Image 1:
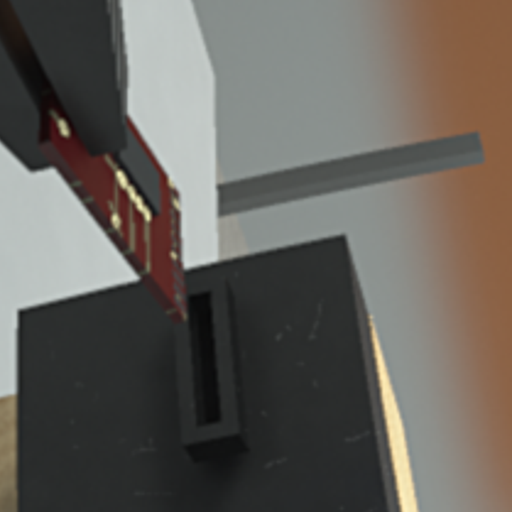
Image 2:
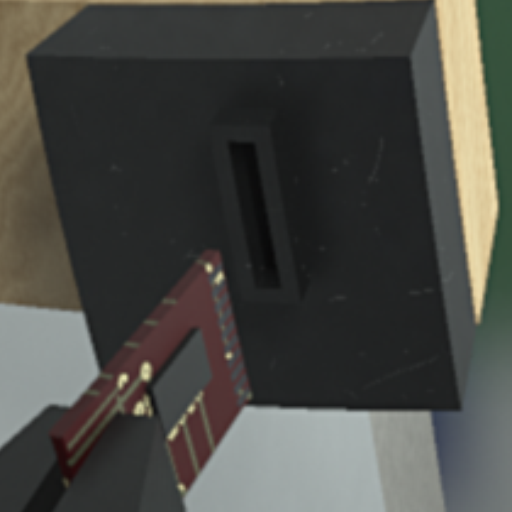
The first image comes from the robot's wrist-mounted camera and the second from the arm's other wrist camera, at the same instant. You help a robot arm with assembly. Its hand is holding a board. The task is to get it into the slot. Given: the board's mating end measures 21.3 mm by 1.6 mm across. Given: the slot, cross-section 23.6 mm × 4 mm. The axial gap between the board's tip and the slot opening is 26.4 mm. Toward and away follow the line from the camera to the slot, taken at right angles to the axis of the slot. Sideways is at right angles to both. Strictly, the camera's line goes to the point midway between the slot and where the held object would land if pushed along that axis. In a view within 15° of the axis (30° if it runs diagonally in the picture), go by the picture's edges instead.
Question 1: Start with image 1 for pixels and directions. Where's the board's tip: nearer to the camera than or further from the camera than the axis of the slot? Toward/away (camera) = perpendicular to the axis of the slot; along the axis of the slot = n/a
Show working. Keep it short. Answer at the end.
Image 1: leading end at (177, 257), slot at (203, 356)
Image 2: leading end at (229, 324), slot at (254, 217)
Let g be the gap along the axis, d the offset away from image 1's camera, and s the offset to the right in image 1
s ≈ 3.0 mm
In image 1 it looks 13.4 mm out along the axis: 0.57 g + 0.82 d - 0.01 s = 13.4
In image 2 it looks 13.3 mm out along the axis: 0.54 g - 0.51 d - 0.66 s = 13.3
Solving: g = 26.4 mm, d = -2.0 mm
Answer: nearer
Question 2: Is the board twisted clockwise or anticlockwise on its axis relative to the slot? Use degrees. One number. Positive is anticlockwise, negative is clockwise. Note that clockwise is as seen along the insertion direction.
0
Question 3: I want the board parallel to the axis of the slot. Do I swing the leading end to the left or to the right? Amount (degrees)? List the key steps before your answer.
Leading end at (177, 257)
20 mm back along its center line: (114, 168)
If it were straight, that would be at (133, 162)
The difference has a component of 19.0 px to the left
At about 8.36 px/mm, that's 19.0 / 8.36 = 2.3 mm
Its back end leans asin(2.3 / 20) = 7° that way, so its leading end points to the right
Answer: 7° left
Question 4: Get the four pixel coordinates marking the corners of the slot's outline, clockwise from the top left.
(187, 295), (211, 290), (222, 422), (196, 427)
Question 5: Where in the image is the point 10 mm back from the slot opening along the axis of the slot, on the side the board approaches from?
(185, 321)
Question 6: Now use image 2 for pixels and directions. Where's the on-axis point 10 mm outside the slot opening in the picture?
(235, 252)
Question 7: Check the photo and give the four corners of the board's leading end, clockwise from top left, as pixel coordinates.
(207, 248), (219, 250), (251, 395), (239, 393)
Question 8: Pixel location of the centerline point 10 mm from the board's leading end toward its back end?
(196, 369)
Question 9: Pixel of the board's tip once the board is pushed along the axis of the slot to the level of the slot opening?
(280, 224)
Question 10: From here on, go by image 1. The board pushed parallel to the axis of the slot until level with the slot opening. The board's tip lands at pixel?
(226, 357)
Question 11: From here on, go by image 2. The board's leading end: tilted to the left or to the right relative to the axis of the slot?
right
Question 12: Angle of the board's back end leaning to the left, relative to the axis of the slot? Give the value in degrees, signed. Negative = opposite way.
6
